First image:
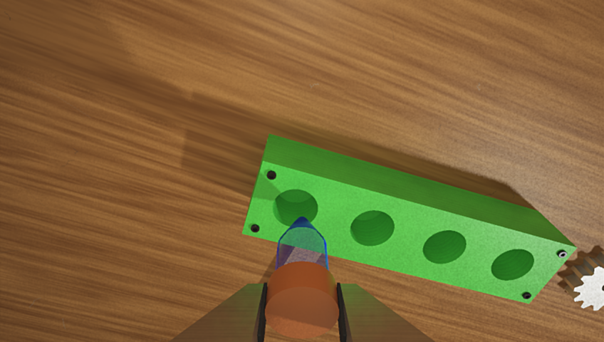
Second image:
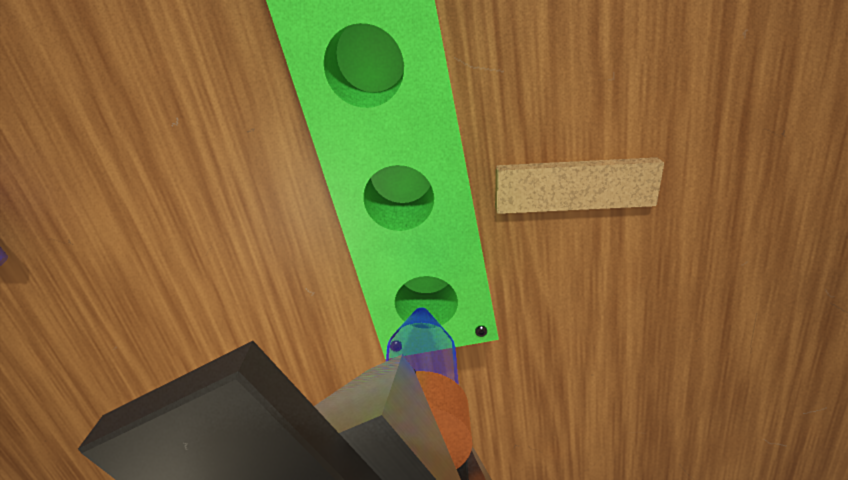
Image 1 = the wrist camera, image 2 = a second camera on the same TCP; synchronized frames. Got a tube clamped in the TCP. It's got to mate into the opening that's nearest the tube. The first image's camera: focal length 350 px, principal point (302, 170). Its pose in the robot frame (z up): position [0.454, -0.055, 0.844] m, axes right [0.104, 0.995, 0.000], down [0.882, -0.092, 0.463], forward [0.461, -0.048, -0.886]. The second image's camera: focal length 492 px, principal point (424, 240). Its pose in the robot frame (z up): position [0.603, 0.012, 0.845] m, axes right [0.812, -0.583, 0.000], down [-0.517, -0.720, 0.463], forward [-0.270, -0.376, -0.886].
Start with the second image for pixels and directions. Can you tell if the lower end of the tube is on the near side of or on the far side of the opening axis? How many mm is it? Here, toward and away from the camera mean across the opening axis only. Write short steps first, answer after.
The second image: leading end at (421, 313), opening at (426, 303)
The first image: leading end at (301, 220), opening at (295, 208)
Let g be the gap along the axis, d the offset away from the second image's camera, and s the offset to the right in the second image
s ≈ -1.6 mm
In the second image it looks 3.4 mm out along the axis: 0.57 g + 0.82 d + 0.01 s = 3.4
In the first image it looks 5.4 mm out along the axis: 0.56 g - 0.39 d + 0.74 s = 5.4
Solving: g = 9.9 mm, d = -2.7 mm
=> 2.7 mm to the near side
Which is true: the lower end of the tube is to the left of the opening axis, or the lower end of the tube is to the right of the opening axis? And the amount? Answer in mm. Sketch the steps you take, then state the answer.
Leading end at (421, 313), opening at (426, 303)
Gap along the axis ≈ 9.9 mm
Pushed straight in, it lands at (421, 296)
Its miss has a component of 4.7 px left
Scale that way ≈ 2.93 px/mm
Offset = 4.7 / 2.93 = 1.6 mm
=> 1.6 mm left
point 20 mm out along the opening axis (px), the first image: (294, 235)
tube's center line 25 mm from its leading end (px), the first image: (301, 259)
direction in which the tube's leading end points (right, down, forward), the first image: [0.00, -0.46, 0.89]
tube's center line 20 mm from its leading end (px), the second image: (421, 355)
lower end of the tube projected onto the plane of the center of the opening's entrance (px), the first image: (301, 208)
